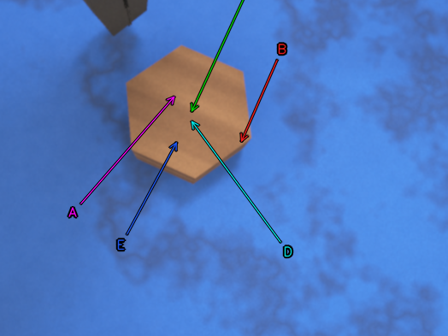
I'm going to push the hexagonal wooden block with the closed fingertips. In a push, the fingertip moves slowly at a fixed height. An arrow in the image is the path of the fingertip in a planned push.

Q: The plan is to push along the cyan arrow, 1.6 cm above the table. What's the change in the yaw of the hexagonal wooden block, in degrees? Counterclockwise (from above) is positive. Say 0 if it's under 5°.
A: 0
